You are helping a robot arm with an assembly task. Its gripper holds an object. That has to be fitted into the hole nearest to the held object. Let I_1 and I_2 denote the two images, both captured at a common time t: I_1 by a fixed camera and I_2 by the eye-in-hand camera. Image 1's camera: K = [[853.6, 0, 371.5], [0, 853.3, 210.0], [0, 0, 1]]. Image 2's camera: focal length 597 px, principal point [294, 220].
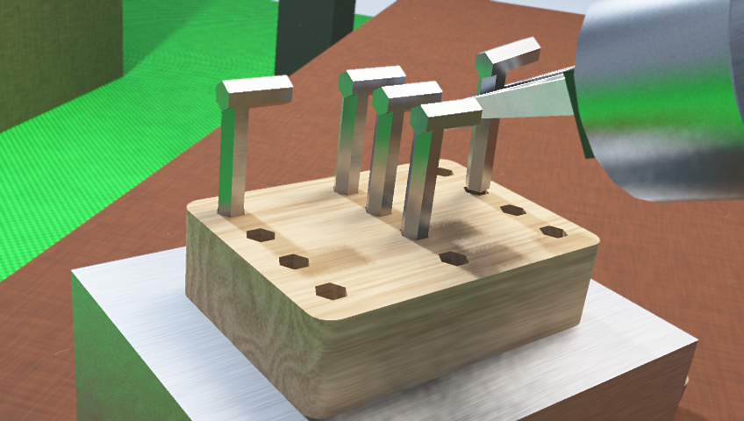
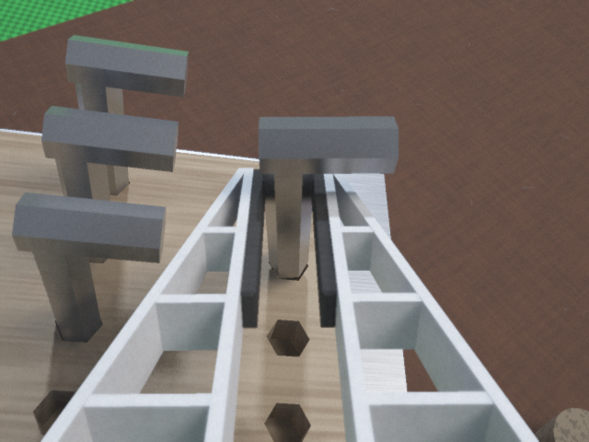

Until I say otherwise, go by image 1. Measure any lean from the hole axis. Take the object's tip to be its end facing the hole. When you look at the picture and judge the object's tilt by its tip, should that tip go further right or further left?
The tip should go further left.
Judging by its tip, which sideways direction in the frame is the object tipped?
Right
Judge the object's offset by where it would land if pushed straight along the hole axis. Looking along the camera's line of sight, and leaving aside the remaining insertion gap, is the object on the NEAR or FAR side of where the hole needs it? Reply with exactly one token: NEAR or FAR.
NEAR
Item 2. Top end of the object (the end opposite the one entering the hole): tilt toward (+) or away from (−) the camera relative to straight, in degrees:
12°
